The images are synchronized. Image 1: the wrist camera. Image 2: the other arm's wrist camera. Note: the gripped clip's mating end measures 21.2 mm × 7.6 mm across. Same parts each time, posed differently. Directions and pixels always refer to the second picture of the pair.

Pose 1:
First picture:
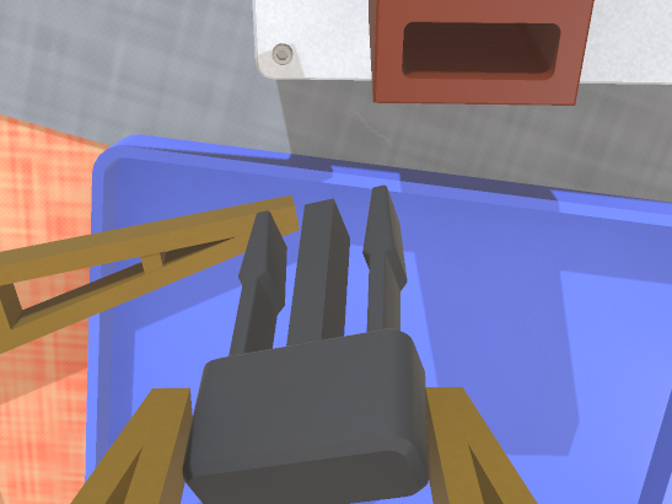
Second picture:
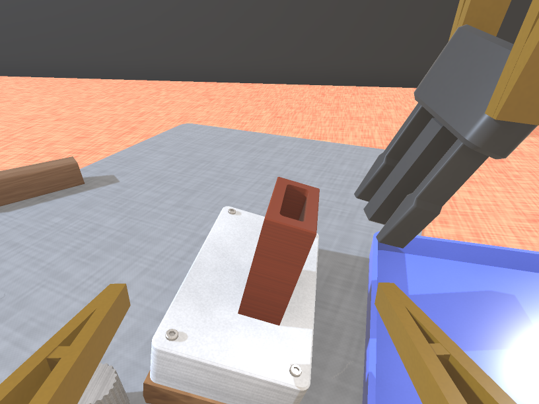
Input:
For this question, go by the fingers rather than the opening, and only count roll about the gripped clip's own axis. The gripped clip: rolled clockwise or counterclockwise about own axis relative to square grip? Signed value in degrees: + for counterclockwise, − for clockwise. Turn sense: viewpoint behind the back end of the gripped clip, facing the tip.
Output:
19

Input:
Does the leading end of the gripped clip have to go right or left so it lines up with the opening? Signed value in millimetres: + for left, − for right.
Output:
23

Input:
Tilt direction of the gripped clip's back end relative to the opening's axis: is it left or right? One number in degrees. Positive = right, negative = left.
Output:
10

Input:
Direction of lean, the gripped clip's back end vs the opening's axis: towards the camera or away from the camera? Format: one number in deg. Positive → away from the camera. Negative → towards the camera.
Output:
0
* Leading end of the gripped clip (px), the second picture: (377, 219)
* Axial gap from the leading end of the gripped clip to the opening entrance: 13 mm

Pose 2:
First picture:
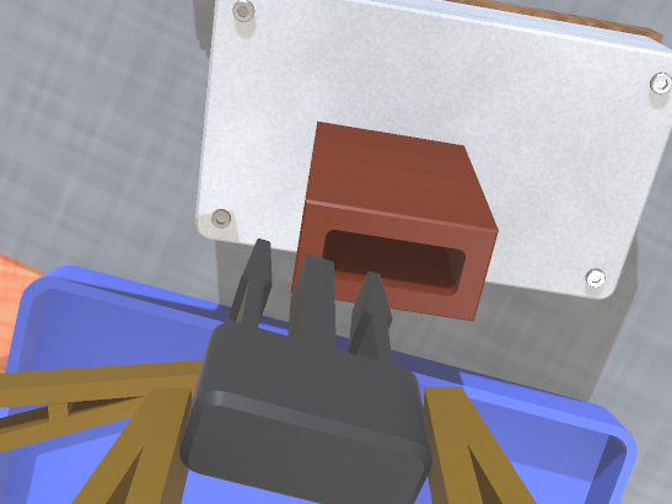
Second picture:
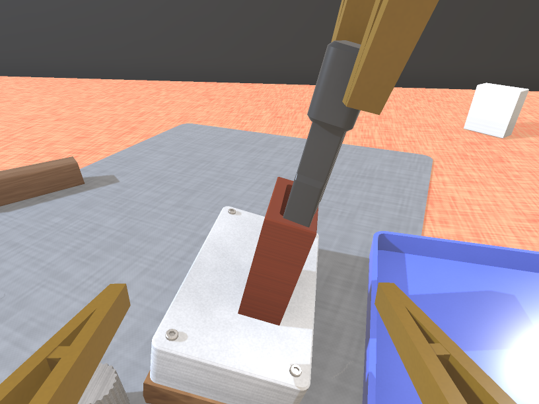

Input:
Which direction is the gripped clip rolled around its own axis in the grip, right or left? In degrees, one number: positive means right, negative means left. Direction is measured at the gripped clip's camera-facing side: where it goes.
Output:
-18

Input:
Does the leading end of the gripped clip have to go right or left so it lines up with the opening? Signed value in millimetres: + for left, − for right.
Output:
3

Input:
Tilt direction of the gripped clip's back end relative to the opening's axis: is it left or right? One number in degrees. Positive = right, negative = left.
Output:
-1

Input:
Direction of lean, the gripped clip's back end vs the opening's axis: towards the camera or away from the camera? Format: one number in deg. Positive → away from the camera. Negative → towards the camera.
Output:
2
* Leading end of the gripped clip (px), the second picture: (303, 208)
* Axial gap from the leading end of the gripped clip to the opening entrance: 5 mm

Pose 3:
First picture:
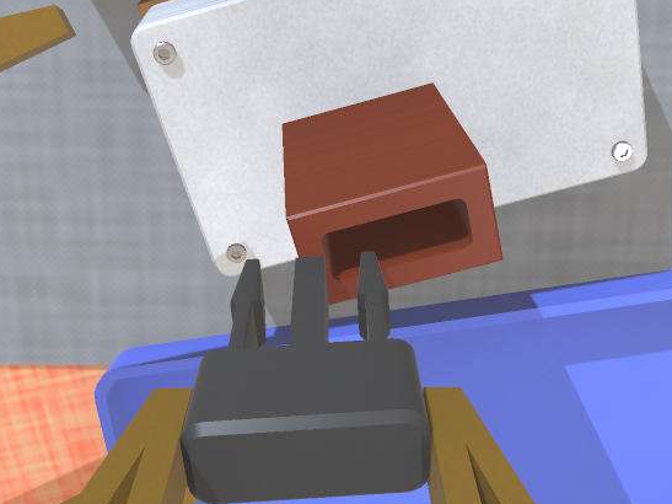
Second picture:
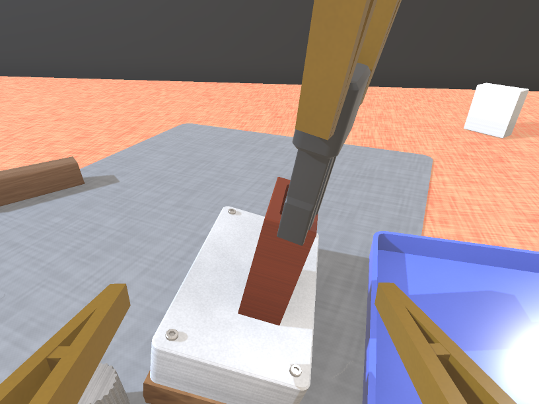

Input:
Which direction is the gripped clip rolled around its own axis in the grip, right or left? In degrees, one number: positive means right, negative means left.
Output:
4

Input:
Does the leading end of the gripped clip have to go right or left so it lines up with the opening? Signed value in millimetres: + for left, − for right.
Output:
3

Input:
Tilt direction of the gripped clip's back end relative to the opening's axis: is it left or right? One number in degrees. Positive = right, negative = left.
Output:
-3

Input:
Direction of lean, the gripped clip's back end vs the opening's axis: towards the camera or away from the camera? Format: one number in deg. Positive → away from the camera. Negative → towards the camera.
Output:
-3
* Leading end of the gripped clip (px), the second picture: (298, 223)
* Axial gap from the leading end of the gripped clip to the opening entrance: 1 mm
